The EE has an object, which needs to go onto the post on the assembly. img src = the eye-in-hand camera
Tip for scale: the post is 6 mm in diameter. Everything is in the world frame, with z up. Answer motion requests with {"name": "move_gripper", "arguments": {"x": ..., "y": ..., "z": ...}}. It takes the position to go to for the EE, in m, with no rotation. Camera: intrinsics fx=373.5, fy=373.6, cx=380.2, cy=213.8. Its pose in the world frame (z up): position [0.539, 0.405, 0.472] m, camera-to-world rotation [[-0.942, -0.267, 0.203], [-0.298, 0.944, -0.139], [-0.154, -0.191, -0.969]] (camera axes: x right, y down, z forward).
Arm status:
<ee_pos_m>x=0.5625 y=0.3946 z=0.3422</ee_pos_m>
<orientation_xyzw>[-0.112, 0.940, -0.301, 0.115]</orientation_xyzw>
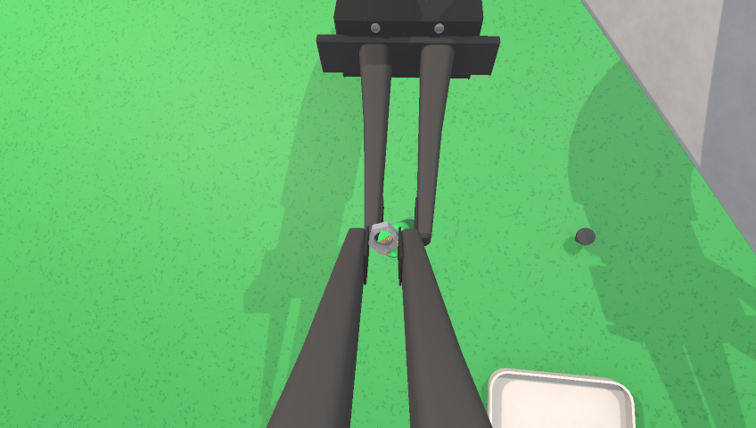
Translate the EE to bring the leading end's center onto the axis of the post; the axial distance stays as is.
{"name": "move_gripper", "arguments": {"x": 0.5615, "y": 0.3992, "z": 0.3410}}

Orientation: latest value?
[-0.112, 0.940, -0.301, 0.115]
